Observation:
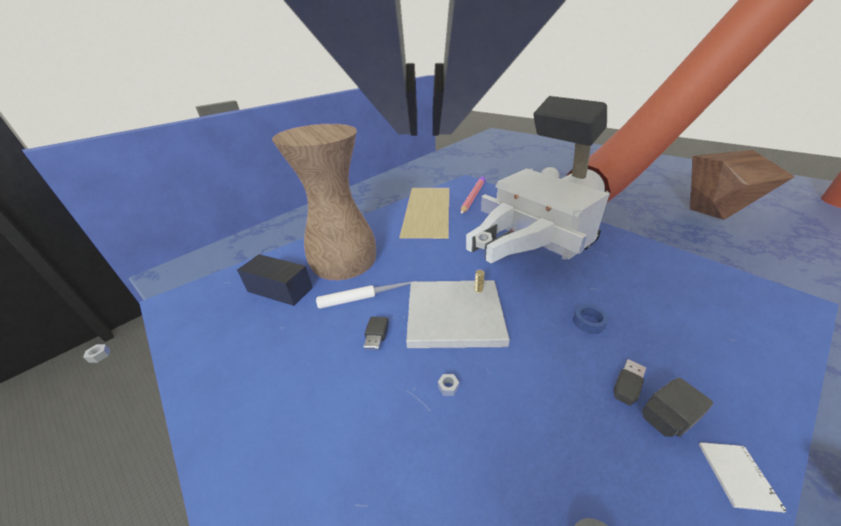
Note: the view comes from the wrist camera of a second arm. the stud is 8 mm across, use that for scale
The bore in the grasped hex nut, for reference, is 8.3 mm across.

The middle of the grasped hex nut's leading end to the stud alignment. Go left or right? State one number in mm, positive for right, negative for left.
-1
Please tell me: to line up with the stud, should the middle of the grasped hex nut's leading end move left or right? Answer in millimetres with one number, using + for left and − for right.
1
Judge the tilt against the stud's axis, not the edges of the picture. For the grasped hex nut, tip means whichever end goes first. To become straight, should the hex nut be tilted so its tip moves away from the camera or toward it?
It should be tilted so its tip moves toward the camera.
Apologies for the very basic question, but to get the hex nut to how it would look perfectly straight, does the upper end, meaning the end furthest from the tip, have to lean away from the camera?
Yes
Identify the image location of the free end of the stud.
[480, 272]
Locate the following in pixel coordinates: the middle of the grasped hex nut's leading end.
[483, 243]
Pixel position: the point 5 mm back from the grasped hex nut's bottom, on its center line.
[483, 238]
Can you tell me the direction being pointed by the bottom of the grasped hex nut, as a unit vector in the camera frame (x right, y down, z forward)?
[0.13, 0.65, 0.75]
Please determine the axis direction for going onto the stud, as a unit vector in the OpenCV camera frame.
[0.03, 0.80, 0.60]
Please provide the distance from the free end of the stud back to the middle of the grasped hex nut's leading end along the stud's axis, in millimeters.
30 mm
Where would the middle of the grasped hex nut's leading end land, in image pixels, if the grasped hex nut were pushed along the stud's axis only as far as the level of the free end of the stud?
[480, 271]
